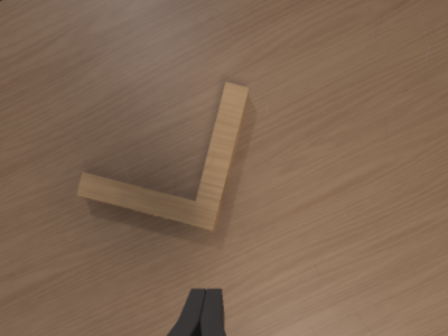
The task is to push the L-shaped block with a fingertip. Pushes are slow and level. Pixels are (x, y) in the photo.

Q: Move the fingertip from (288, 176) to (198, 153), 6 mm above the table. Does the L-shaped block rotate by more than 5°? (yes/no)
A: yes
